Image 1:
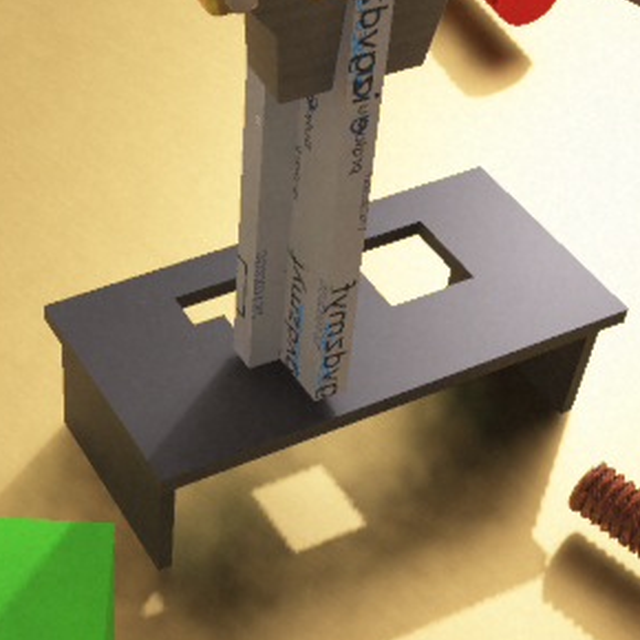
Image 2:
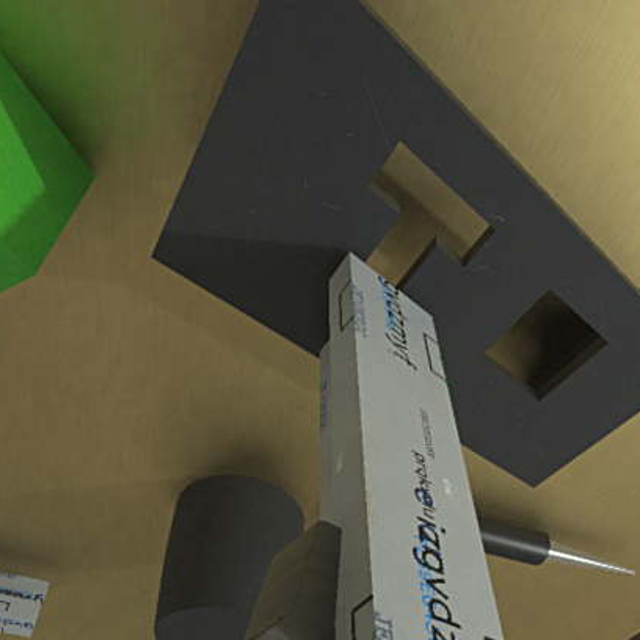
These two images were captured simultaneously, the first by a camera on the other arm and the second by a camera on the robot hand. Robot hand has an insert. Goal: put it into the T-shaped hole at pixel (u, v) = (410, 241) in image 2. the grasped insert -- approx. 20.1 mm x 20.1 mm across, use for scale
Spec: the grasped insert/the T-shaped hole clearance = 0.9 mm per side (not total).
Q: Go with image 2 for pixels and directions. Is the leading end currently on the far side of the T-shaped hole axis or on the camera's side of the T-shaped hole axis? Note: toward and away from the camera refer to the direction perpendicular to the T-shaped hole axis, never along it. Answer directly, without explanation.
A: far side

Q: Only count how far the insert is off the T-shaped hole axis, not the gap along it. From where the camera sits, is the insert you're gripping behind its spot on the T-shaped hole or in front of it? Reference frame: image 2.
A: Behind

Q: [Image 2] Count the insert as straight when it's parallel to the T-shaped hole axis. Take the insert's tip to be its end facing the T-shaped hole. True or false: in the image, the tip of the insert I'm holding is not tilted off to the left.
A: False

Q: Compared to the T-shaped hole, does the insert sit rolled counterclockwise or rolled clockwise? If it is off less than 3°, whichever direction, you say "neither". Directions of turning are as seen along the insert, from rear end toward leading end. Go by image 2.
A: neither

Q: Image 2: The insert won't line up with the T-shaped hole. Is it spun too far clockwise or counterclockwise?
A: It's spun 2° too far clockwise.

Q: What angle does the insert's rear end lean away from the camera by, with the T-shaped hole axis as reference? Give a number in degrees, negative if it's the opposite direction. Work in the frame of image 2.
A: -3

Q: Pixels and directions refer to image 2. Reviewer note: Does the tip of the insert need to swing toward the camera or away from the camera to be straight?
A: The tip needs to swing 3° toward the camera.
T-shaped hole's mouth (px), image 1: (248, 315)
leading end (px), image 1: (304, 363)
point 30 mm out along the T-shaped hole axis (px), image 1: (260, 191)
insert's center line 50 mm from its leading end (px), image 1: (325, 129)
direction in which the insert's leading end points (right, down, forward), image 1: [0.01, 0.68, 0.73]
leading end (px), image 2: (361, 325)
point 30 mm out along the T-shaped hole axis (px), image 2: (418, 341)
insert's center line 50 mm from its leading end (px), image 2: (376, 506)
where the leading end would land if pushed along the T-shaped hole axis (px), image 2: (361, 319)
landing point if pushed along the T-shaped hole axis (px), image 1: (303, 370)
